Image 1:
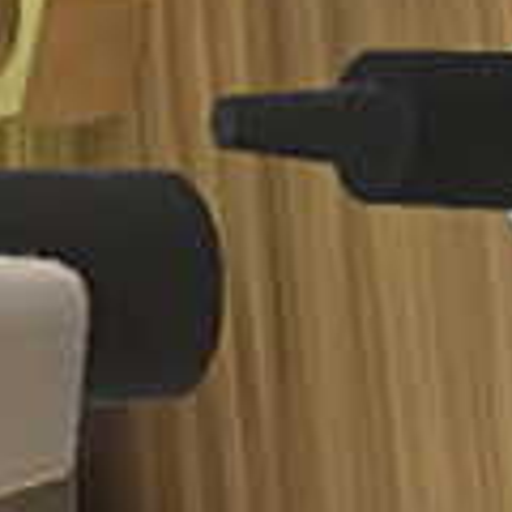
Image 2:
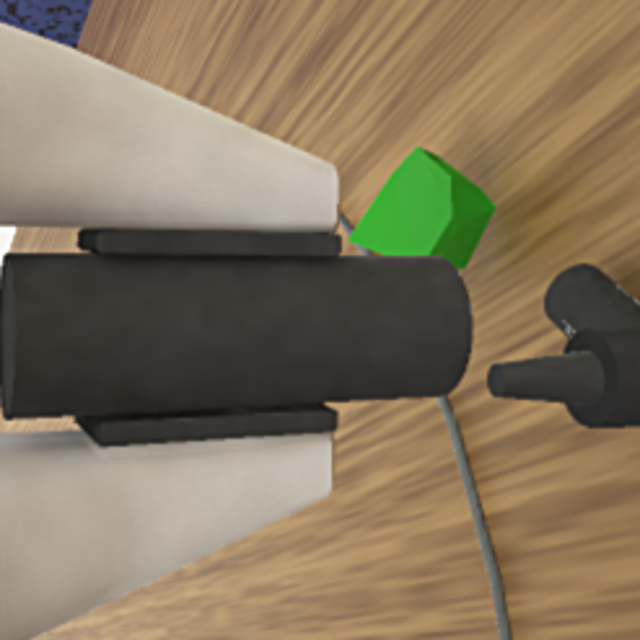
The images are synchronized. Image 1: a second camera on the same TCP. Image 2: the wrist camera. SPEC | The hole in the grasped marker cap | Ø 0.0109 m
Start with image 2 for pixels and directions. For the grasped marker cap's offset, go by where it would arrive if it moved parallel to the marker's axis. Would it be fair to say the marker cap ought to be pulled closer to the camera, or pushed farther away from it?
pulled

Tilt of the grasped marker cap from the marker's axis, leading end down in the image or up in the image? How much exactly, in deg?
up, 1.2 degrees

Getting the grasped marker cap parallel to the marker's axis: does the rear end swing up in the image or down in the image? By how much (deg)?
up, 1.2 degrees

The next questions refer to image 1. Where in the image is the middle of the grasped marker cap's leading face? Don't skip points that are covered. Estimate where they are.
(170, 284)

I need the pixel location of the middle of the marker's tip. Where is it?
(222, 122)

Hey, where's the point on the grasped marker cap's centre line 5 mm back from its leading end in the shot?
(94, 286)

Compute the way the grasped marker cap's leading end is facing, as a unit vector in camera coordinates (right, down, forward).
[0.91, 0.01, 0.42]

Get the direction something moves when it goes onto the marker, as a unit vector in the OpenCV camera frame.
[0.92, 0.01, 0.40]

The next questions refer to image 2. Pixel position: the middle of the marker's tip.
(495, 380)

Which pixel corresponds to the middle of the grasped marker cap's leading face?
(439, 326)

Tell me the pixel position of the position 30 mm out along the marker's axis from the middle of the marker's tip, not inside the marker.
(163, 388)

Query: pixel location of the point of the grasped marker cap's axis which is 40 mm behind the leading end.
(11, 335)

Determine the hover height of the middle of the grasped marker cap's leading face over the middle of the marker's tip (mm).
0 mm

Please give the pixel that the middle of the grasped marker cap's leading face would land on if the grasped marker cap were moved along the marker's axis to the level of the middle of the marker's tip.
(441, 326)

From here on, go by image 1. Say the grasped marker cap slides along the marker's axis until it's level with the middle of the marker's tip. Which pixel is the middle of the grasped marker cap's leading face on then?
(174, 284)

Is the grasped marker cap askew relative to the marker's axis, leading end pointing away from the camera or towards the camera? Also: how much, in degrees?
away, 1.2 degrees

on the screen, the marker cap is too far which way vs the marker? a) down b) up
a

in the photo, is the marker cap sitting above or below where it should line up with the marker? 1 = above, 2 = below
2
